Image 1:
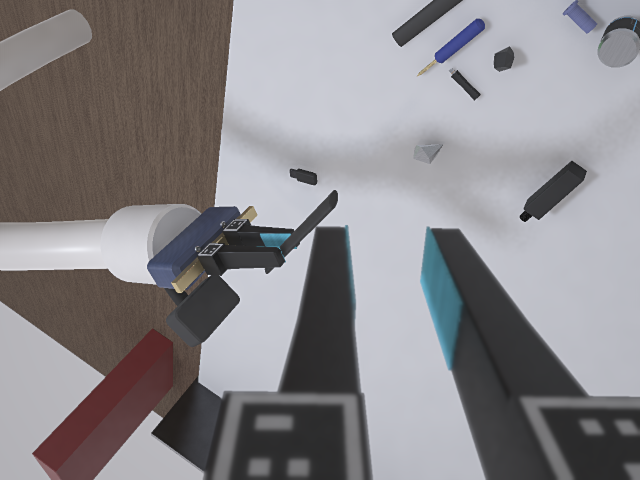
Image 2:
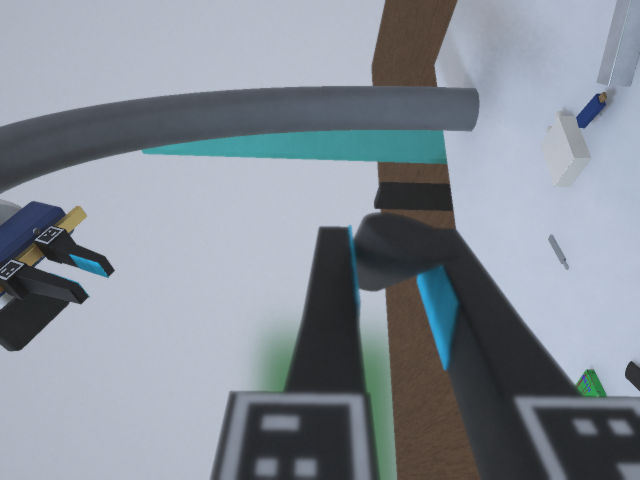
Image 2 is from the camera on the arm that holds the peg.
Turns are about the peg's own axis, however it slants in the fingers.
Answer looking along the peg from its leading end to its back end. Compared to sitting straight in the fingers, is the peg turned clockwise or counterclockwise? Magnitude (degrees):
Counterclockwise, 19.9 deg
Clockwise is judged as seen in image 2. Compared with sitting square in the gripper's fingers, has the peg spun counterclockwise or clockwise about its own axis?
Clockwise
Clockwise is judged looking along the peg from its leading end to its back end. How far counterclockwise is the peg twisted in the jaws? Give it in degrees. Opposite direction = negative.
19.9
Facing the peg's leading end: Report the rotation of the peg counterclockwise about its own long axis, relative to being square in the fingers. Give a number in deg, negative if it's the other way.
19.9
